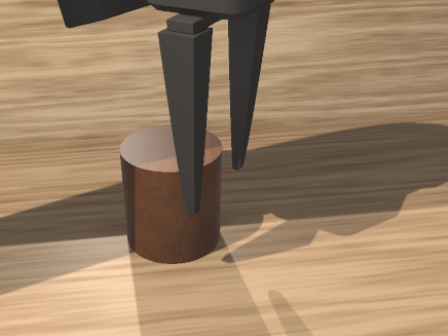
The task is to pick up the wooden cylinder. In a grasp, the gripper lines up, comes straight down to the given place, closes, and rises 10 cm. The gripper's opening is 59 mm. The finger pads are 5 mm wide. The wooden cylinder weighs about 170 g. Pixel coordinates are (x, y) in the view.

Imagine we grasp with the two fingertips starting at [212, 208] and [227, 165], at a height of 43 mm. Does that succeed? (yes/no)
no
